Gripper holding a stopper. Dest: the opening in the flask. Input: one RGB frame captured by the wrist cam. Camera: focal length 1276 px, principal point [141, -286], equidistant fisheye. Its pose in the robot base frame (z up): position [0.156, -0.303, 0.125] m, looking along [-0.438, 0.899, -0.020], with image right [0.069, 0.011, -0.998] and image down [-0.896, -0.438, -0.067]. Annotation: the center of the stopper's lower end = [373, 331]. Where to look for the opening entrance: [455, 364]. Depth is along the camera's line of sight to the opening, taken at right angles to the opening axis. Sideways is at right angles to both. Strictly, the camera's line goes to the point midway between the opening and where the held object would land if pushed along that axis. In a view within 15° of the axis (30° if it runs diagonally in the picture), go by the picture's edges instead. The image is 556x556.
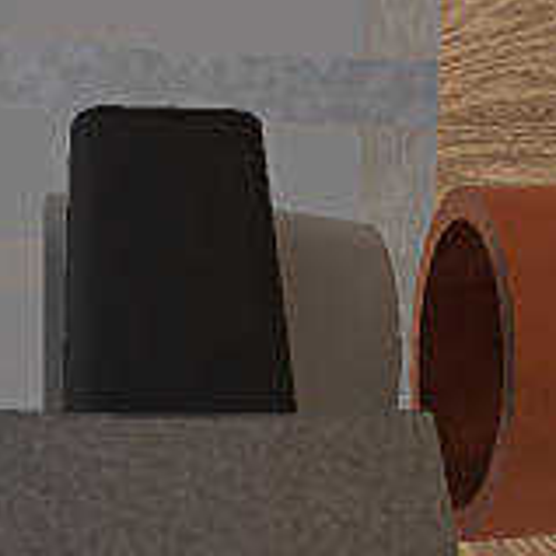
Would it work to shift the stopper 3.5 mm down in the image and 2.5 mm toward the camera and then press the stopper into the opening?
No. Tilt the stopper's back end 4° up in the image, pivoting on its leading end. Then make that move, and guide it straight in.
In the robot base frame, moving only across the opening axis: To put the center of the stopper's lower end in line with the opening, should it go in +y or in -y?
-y
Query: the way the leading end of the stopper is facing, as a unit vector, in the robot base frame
[0.04, 0.06, -1.00]
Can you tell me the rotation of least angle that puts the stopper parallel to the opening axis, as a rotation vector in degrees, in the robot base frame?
[-3, 2, 0]
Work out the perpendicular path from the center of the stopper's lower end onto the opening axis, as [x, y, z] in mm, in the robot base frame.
[0.0, -4.3, 0.0]
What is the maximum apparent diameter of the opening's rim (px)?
290 px
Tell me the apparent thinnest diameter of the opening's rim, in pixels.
86 px
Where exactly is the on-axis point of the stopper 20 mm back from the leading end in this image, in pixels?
[171, 342]
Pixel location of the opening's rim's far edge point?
[417, 363]
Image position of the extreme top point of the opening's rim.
[456, 219]
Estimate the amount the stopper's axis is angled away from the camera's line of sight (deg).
77°
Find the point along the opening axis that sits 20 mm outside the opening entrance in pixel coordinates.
[253, 365]
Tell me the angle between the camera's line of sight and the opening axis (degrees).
74°
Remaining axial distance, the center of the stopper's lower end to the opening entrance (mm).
7.8 mm
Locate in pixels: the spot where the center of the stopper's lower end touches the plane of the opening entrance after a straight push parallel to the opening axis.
[449, 330]
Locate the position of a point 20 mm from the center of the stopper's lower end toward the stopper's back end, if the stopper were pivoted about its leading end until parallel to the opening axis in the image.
[171, 328]
